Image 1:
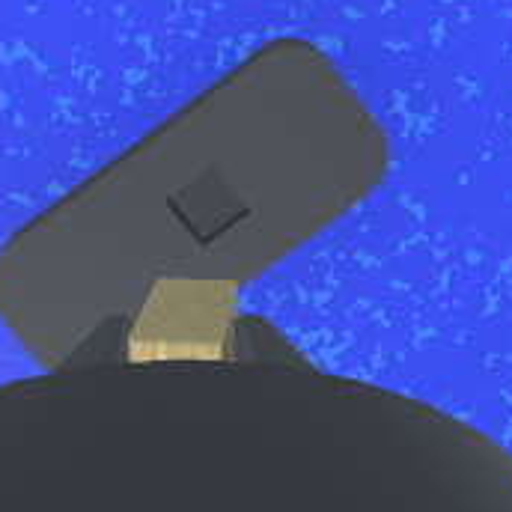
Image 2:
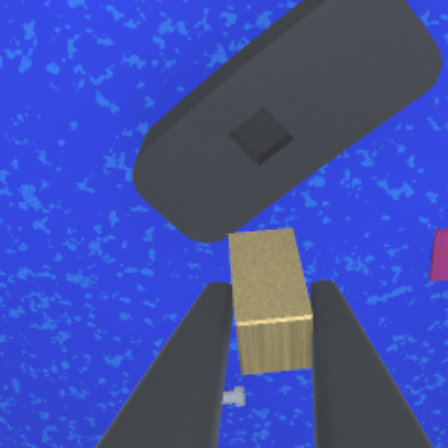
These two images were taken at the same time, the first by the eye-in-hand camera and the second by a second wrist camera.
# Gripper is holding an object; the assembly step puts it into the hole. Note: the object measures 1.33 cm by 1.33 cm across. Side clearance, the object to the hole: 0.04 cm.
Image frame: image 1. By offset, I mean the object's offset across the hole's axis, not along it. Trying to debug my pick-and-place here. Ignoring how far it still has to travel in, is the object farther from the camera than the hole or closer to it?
Farther
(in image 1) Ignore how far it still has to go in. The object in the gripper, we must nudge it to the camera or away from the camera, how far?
To the camera, 1.2 mm.
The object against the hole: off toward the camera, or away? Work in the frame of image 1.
away
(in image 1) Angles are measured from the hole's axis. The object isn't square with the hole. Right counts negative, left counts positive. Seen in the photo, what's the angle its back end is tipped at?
4°
